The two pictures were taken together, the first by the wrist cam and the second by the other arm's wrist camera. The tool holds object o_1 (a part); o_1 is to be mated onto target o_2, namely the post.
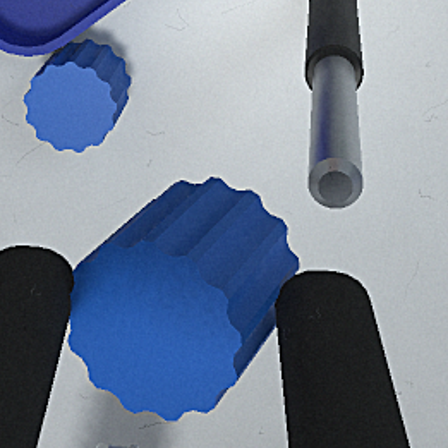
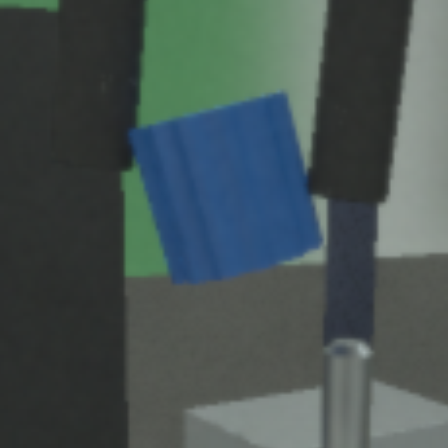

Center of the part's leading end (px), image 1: (216, 258)
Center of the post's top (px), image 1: (335, 187)
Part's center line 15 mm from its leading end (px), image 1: (175, 303)
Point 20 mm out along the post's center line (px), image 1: (336, 242)
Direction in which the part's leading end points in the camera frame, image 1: [0.43, -0.25, 0.87]
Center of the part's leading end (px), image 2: (247, 261)
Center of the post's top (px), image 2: (348, 342)
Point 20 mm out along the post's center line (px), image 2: (352, 220)
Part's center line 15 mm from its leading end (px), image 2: (221, 165)
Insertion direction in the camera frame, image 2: [-0.04, 0.96, 0.27]
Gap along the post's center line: 14 mm
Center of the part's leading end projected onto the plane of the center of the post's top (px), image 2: (246, 348)
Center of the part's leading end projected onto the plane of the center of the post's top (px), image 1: (224, 219)

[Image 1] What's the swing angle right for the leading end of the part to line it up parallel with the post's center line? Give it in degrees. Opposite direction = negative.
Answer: -16

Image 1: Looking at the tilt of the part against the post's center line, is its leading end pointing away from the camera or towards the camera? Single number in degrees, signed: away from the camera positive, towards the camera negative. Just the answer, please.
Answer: -1

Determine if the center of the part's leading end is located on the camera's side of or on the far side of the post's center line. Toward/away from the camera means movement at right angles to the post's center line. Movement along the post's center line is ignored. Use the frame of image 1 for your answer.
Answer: Far side

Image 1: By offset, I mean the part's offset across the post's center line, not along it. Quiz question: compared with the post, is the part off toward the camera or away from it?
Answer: Away from it

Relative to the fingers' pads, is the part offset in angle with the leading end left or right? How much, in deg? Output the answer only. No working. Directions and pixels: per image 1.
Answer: 21° right

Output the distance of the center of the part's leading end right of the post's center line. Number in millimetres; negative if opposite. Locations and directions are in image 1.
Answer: -16

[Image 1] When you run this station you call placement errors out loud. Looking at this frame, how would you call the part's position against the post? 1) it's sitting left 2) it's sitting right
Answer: 1
